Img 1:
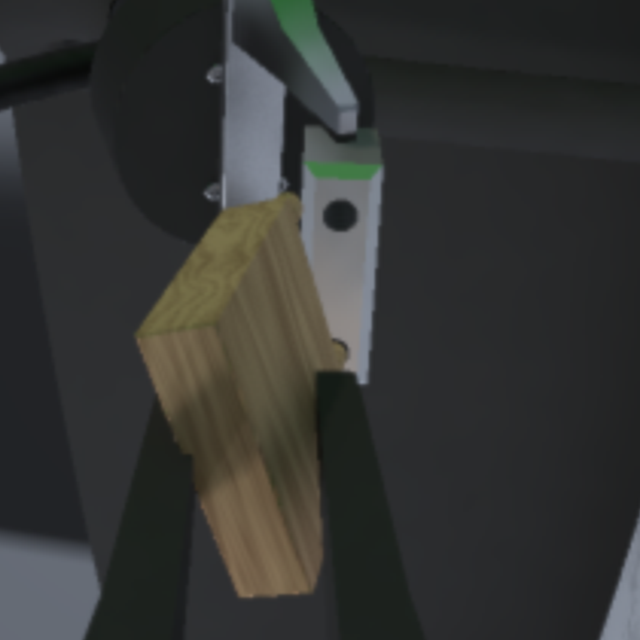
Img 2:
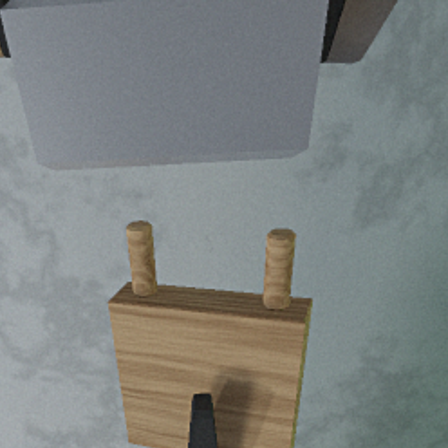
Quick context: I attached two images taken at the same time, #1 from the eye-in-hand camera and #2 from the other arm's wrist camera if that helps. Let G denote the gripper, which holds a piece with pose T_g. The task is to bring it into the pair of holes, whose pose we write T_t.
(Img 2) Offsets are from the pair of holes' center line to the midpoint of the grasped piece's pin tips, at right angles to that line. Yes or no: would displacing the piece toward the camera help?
No

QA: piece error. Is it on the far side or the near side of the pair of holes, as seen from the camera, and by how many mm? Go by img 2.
Near side, 5.3 mm

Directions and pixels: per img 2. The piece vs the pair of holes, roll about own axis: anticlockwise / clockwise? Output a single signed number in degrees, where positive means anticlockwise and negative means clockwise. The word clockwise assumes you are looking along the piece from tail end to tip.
18

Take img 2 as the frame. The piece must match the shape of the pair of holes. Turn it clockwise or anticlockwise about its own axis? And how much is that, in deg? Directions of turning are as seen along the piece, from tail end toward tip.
clockwise, 18 degrees

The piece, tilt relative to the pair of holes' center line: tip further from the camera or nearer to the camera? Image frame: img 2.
further

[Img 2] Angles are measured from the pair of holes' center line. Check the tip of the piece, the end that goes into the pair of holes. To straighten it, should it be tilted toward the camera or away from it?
Toward the camera

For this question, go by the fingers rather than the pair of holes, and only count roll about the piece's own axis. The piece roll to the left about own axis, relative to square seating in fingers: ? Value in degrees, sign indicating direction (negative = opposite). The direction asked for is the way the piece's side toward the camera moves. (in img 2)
18
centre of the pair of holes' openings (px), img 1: (336, 286)
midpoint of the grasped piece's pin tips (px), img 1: (311, 282)
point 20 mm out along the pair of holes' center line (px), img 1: (337, 336)
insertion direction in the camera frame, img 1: [0.05, -0.44, 0.90]
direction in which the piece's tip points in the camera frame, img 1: [0.22, -0.43, 0.88]
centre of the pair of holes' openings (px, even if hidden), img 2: (168, 153)
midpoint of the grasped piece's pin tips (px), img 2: (207, 227)
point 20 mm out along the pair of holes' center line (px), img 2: (174, 248)
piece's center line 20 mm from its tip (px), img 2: (208, 316)
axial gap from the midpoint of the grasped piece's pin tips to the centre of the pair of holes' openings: 12.7 mm
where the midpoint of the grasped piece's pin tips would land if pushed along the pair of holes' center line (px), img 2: (206, 162)
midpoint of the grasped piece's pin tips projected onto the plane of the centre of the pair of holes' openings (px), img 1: (312, 252)

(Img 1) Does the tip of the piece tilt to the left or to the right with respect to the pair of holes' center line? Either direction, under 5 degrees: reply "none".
right

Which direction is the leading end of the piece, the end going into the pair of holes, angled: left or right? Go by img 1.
right
